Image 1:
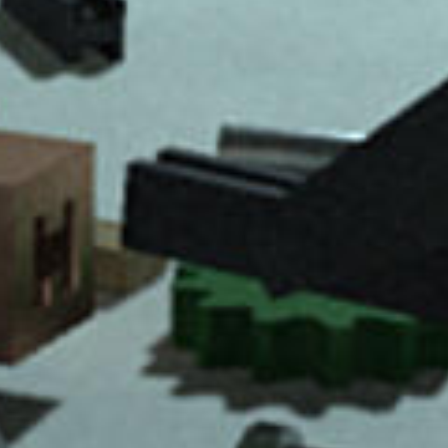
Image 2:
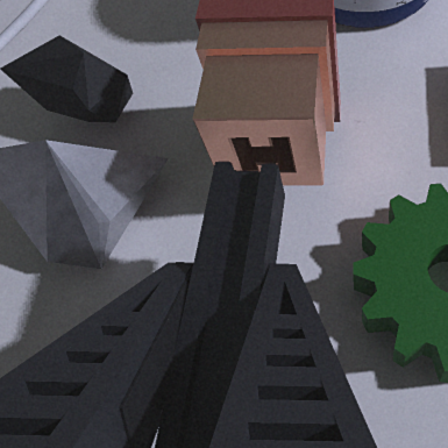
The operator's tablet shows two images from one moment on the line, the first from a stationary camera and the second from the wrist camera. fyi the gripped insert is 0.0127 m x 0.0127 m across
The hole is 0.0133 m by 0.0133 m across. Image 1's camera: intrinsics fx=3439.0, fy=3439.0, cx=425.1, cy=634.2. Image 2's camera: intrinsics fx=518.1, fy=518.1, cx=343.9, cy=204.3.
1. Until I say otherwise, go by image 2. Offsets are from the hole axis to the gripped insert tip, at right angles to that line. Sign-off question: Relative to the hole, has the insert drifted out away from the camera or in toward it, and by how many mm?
In toward the camera, 10.2 mm
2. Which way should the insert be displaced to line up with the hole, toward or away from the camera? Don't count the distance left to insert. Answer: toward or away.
away
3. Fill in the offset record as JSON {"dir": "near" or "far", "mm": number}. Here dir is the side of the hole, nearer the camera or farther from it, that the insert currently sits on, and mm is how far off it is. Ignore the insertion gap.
{"dir": "near", "mm": 10.2}
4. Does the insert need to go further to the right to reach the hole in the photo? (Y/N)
Y
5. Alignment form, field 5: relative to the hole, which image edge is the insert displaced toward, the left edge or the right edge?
Left edge
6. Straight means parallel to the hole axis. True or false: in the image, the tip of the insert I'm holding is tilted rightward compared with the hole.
True
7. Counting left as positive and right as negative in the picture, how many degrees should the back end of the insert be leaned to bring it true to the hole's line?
-2°
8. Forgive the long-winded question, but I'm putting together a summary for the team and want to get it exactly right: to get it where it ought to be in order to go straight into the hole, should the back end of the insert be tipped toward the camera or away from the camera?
Toward
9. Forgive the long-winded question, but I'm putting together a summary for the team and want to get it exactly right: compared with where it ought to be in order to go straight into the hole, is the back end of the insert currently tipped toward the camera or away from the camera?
Away
